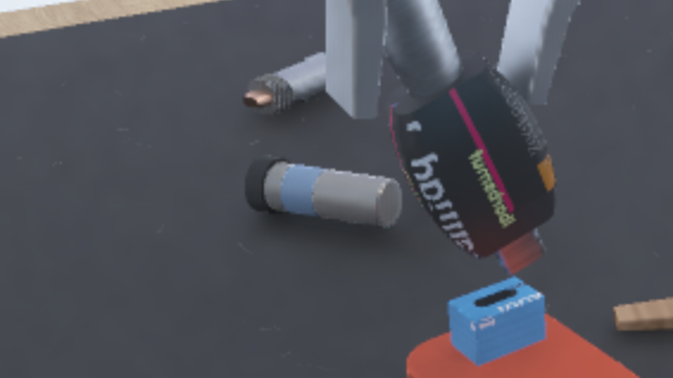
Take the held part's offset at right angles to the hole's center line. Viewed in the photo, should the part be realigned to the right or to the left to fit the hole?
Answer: Left

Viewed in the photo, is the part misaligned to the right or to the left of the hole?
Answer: Right

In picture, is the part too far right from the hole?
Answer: Yes

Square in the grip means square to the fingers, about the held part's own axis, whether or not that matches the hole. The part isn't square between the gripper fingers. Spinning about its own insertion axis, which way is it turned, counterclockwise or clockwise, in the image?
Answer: clockwise

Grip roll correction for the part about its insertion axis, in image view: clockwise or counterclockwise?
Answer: counterclockwise

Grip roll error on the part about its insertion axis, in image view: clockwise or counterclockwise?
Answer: clockwise

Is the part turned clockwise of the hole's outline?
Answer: Yes.

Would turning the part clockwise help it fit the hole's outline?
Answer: No.

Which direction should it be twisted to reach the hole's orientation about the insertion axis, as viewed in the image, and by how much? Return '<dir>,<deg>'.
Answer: counterclockwise,12.8

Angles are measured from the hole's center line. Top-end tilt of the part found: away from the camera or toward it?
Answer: The top end is tilted 11.0° toward the camera.

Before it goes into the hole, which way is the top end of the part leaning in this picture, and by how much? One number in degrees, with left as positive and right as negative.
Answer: 18.8°
